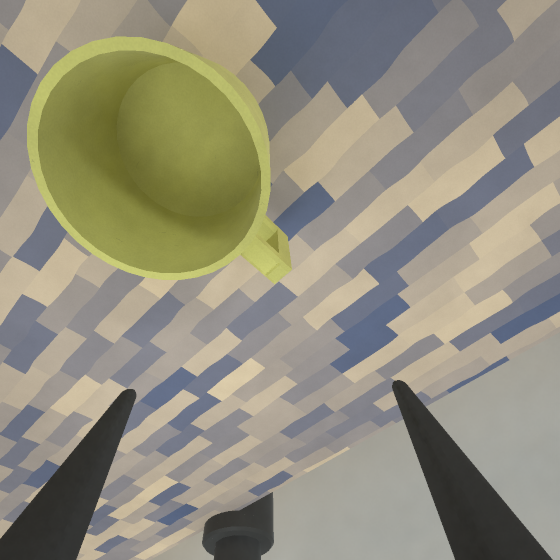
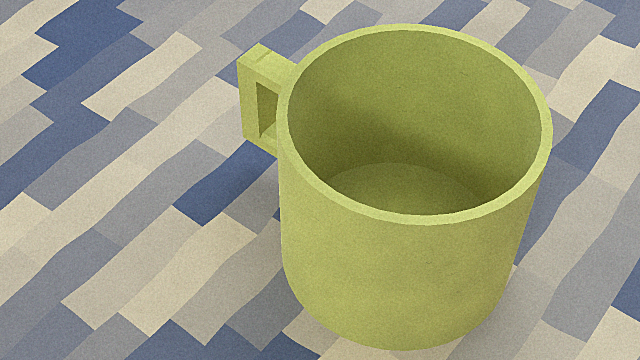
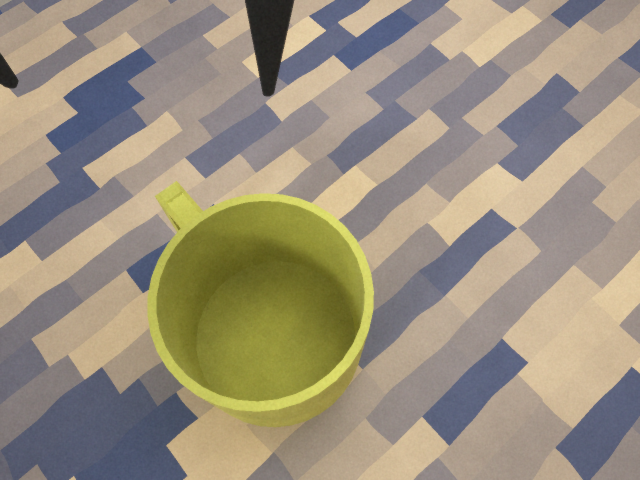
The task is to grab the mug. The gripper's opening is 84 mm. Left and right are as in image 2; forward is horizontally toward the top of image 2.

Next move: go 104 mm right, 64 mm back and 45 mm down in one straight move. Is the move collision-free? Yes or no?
Yes
